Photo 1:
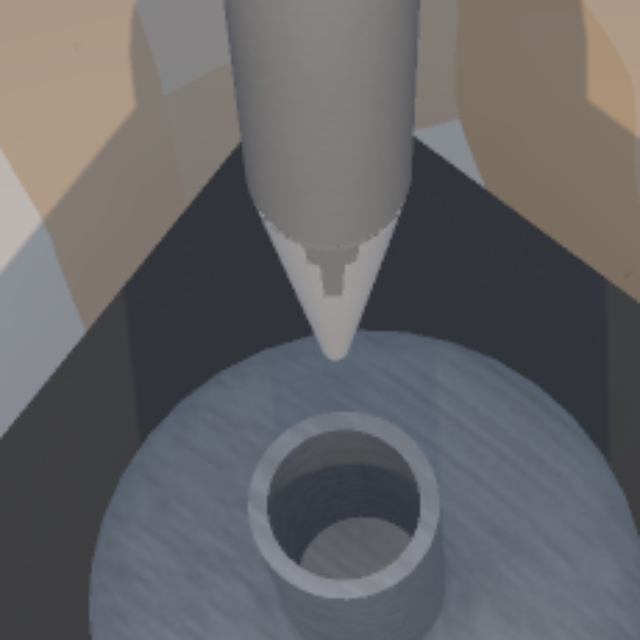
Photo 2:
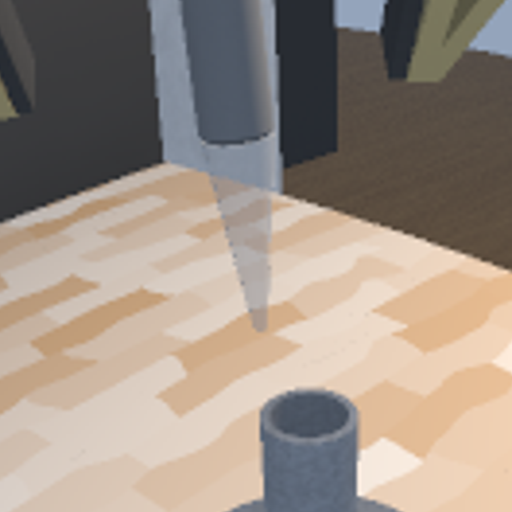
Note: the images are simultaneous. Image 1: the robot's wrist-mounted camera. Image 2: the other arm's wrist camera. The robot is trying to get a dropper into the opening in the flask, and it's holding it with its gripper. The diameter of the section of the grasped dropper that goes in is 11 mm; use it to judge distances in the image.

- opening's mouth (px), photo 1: [343, 504]
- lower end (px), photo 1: [335, 347]
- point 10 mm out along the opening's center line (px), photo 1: [336, 475]
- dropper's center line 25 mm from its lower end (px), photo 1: [330, 218]
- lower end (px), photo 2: [260, 328]
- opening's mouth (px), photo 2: [309, 414]
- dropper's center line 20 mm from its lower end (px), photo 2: [246, 213]
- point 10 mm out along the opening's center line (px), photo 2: [308, 365]
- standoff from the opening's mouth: 19.3 mm
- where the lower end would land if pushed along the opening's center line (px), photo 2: [265, 427]
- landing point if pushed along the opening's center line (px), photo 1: [349, 416]

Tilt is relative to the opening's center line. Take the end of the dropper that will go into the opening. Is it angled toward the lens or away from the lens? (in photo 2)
Toward the lens

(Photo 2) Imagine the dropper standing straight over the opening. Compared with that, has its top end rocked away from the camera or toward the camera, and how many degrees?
Away from the camera, 2 degrees.

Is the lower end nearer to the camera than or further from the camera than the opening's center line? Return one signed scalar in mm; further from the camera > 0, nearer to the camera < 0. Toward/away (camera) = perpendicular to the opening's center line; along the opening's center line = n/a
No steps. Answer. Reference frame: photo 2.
-3.3

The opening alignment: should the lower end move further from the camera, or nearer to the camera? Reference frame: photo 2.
further

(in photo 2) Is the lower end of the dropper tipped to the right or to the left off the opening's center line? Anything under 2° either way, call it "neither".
right

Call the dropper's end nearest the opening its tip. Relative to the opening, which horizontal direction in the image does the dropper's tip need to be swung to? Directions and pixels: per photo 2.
Left
